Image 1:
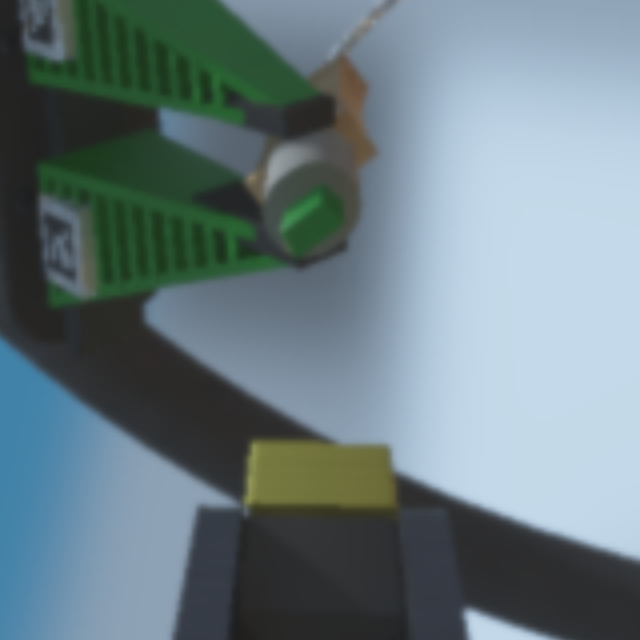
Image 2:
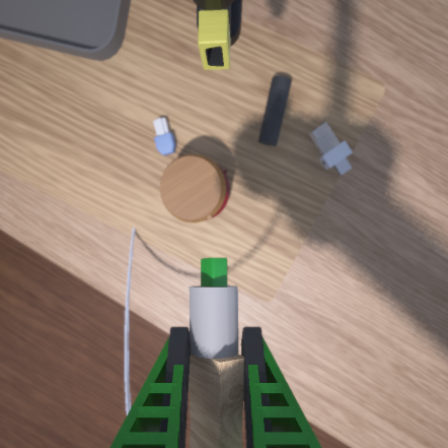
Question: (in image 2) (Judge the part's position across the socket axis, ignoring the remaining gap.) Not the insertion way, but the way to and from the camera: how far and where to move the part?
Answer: 1.7 mm farther from the camera
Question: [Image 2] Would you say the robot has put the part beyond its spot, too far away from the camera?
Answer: No
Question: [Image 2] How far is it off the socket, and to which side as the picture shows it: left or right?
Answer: 0.9 mm to the right
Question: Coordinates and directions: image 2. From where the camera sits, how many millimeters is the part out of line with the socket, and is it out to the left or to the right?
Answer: 0.9 mm, to the right
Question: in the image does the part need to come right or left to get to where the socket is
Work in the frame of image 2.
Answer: left
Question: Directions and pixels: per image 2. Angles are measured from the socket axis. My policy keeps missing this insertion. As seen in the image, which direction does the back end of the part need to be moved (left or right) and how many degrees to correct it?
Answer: Left, 2 degrees
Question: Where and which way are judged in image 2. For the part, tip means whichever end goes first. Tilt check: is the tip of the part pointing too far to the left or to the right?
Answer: left
